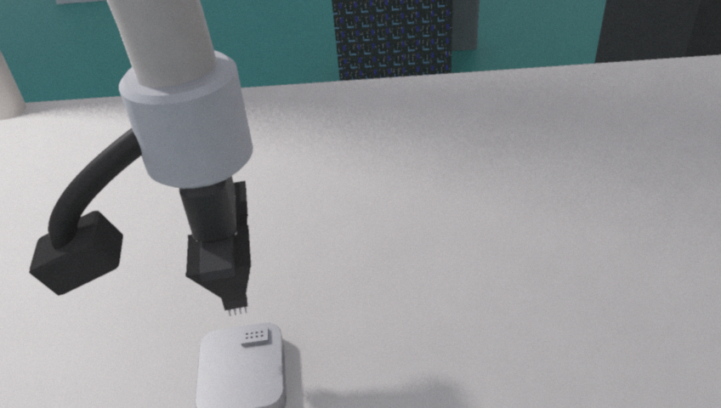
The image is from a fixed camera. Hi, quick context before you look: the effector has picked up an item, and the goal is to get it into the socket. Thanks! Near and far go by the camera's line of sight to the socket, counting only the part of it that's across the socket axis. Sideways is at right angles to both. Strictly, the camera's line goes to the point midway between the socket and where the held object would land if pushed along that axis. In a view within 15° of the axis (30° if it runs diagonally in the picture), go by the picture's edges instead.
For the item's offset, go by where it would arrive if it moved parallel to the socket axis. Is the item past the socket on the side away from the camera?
No

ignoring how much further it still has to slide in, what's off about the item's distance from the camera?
it's too close

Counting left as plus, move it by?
-6 mm

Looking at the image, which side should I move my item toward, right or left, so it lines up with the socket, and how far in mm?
Right, 6 mm
